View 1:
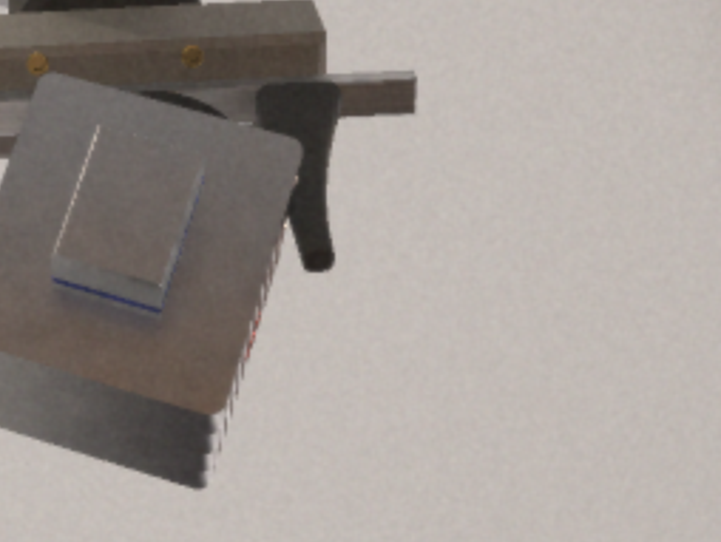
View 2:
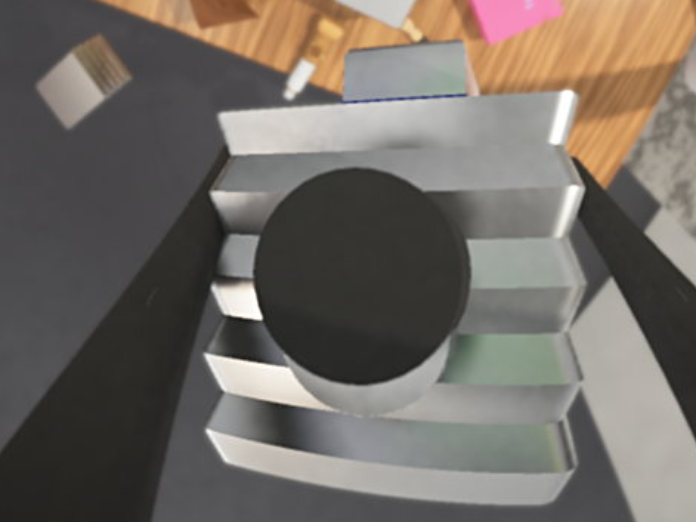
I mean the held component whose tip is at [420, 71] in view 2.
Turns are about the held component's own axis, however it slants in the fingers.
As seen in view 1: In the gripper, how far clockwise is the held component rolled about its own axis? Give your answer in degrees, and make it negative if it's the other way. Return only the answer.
20
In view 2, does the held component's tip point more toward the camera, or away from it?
away
